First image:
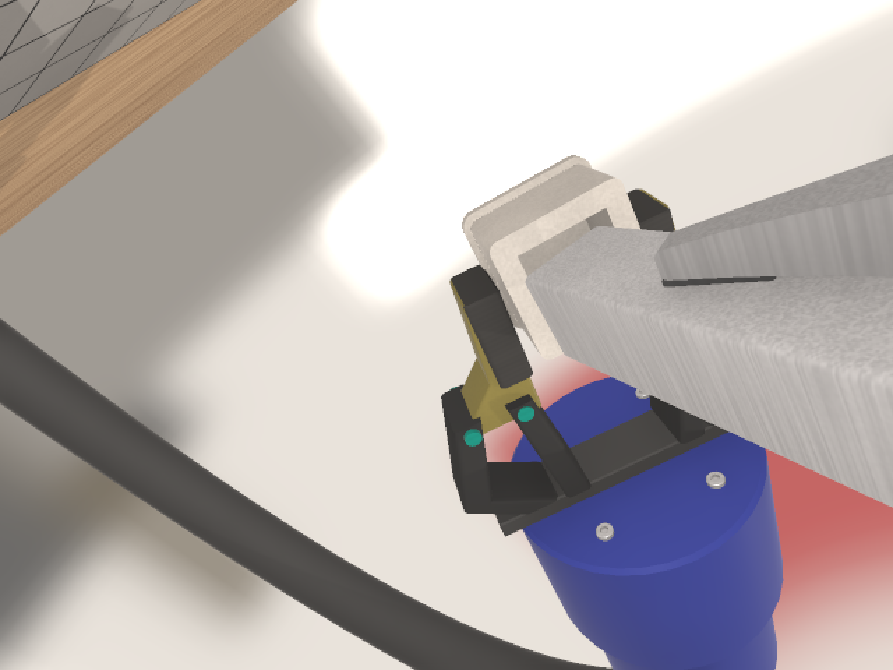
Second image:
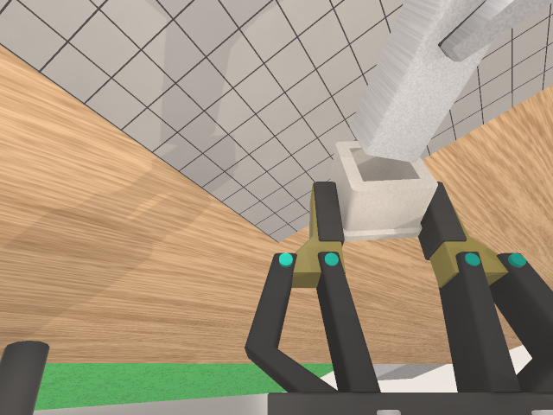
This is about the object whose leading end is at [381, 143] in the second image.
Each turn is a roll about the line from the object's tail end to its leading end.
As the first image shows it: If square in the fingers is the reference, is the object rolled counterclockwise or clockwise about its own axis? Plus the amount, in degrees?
counterclockwise, 0.9°
